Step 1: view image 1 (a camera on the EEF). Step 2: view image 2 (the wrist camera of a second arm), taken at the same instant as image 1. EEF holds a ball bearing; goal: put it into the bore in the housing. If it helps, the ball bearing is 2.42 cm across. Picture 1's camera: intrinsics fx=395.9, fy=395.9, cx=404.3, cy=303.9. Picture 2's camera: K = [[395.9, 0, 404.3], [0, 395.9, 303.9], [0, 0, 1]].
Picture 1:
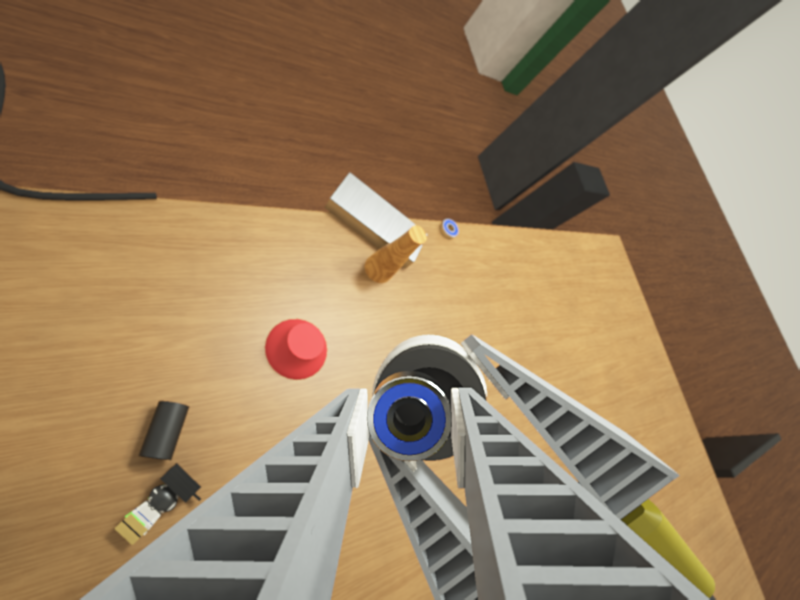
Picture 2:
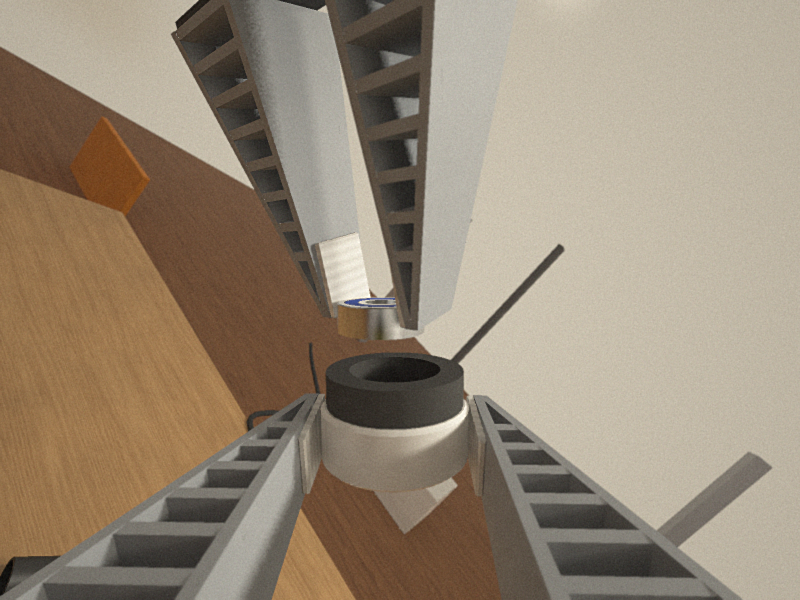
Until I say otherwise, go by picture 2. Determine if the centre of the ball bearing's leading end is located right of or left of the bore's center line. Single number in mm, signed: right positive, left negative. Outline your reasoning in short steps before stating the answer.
Leading end at (381, 330), bore at (395, 368)
Gap along the axis ≈ 9.6 mm
Pushed straight in, it lands at (381, 363)
Its miss has a component of 13.4 px left
Scale that way ≈ 3.61 px/mm
Offset = 13.4 / 3.61 = 3.7 mm
Answer: -3.7
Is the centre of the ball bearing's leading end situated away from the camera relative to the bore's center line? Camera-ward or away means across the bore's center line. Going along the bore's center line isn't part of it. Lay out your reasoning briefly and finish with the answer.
Picture 2: leading end at (381, 330), bore at (395, 368)
Picture 1: leading end at (409, 410), bore at (429, 404)
Let g be the gap along the axis, d the offset away from picture 2's camera, and s the offset to the right in picture 2
s ≈ -3.7 mm
In picture 2 it looks 10.5 mm out along the axis: 0.96 g + 0.27 d = 10.5
In picture 1 it looks 1.4 mm out along the axis: 0.28 g - 0.74 d - 0.61 s = 1.4
Solving: g = 9.6 mm, d = 4.8 mm
Answer: Yes
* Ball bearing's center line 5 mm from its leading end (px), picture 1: (409, 415)
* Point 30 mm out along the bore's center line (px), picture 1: (431, 439)
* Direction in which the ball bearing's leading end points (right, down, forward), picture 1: [0.04, -0.04, 1.00]
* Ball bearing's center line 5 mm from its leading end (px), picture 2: (381, 312)
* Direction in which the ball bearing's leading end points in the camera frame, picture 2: [-0.01, 0.99, 0.13]
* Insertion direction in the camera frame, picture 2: [0.00, 0.99, 0.12]
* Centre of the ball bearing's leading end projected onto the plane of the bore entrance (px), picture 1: (410, 401)
